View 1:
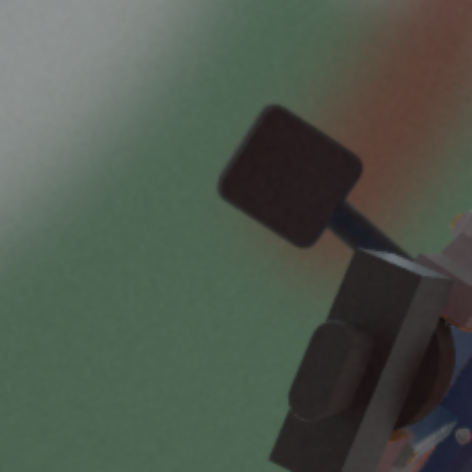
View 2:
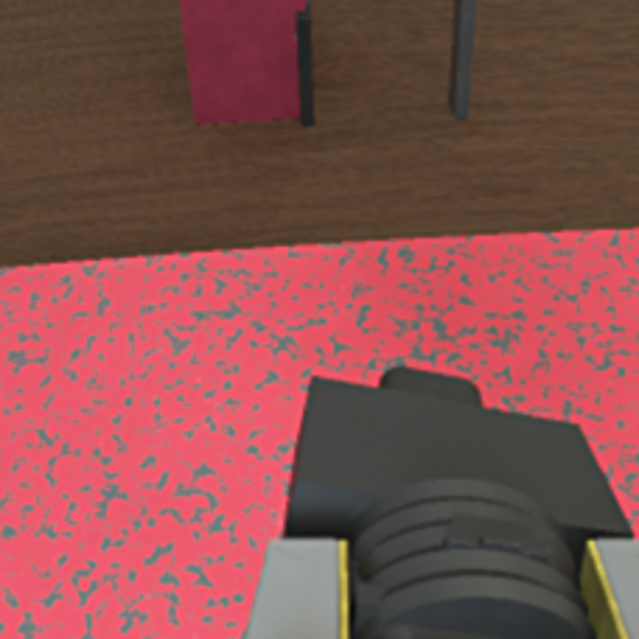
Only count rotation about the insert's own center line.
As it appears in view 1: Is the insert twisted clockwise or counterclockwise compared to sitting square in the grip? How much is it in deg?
10.7° counterclockwise
